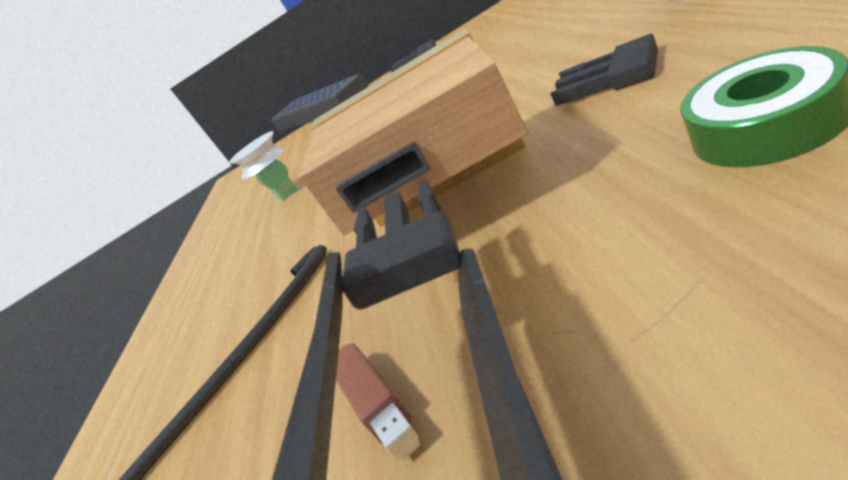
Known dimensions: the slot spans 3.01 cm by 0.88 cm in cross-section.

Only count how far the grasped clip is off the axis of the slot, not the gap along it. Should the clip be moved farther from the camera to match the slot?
No
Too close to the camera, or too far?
Too far.
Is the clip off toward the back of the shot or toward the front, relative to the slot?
Toward the back
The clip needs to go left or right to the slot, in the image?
Left
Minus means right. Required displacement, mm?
4 mm
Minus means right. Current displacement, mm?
-4 mm
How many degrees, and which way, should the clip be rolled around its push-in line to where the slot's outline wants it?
5° counterclockwise.
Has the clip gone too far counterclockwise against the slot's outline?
No
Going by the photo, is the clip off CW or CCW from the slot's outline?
It's off 5° CW.
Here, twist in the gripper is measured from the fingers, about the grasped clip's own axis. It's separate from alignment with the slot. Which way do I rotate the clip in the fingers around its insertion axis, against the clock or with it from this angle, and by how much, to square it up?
With the clock, 25°
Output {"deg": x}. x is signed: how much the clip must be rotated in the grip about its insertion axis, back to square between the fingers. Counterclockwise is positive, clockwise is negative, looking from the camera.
{"deg": -25}
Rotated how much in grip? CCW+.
+25°
